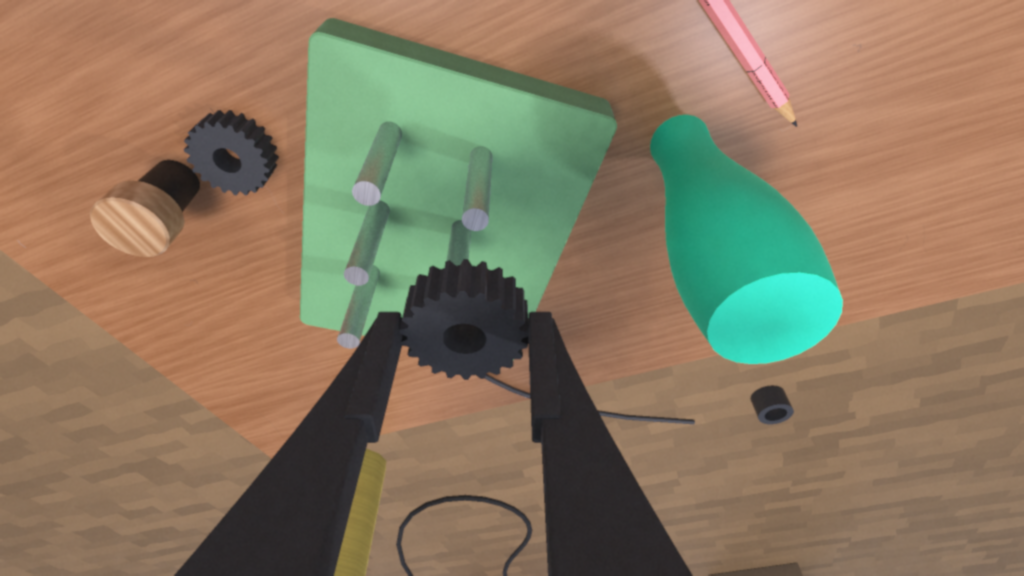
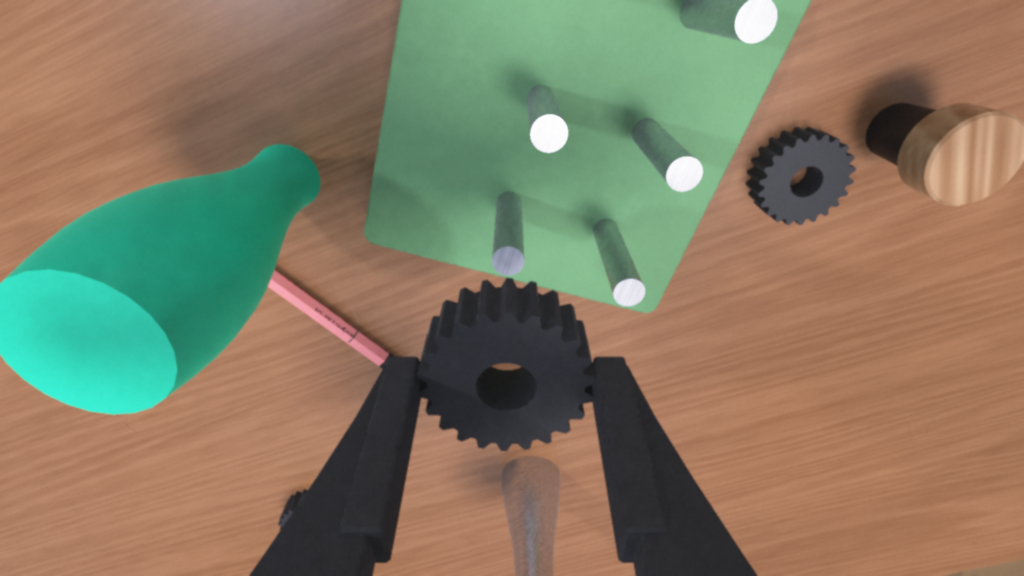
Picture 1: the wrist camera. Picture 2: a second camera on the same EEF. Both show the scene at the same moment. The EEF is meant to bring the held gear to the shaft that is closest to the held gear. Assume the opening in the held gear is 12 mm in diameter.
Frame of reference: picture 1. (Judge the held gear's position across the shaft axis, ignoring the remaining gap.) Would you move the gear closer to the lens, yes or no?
Yes
